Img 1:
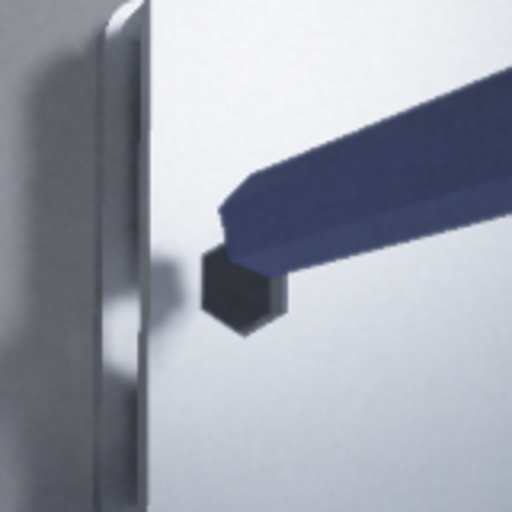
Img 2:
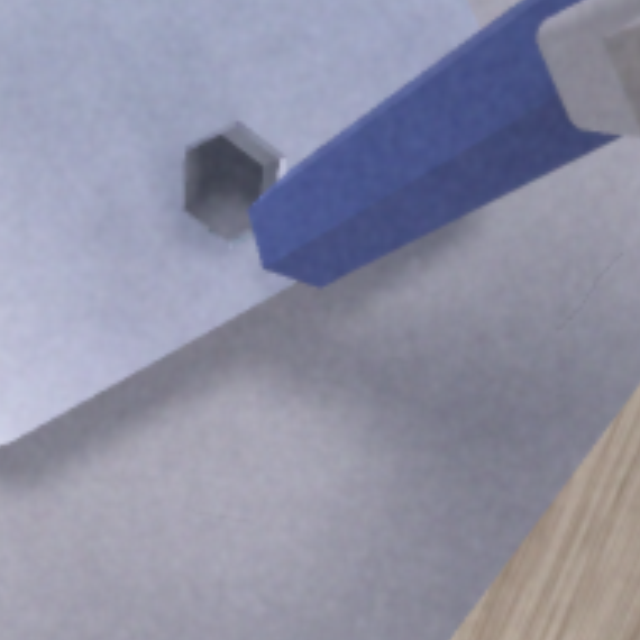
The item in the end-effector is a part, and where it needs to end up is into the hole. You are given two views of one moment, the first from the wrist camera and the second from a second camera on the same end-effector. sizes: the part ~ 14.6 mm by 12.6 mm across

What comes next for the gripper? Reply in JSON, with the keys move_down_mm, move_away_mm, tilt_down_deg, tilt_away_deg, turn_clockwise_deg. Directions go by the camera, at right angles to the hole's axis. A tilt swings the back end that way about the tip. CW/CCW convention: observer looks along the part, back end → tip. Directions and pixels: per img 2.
{"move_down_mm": -7.8, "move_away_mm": 4.0, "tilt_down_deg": 9, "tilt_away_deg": 5, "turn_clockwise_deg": 14}
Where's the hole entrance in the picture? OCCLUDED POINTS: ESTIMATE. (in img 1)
(244, 283)
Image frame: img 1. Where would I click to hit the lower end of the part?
(258, 227)
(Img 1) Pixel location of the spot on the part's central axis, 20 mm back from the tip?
(352, 195)
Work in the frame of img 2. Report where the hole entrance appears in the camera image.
(234, 183)
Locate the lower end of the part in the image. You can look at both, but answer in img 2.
(302, 230)
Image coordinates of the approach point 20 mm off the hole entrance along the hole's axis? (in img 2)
(316, 157)
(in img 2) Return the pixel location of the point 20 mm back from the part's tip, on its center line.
(380, 182)
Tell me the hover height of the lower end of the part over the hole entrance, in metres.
0.0196 m
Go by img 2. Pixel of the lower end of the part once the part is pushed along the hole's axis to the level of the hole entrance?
(223, 249)
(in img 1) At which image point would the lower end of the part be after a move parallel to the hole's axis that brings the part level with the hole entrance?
(203, 246)
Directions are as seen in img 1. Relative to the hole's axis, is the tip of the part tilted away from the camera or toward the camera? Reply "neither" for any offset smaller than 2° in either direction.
Toward
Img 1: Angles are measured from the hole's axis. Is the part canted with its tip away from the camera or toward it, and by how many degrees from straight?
Tip toward the camera, 10°
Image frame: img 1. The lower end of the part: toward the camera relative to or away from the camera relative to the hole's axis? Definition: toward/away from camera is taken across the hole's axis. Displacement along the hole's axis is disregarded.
Toward
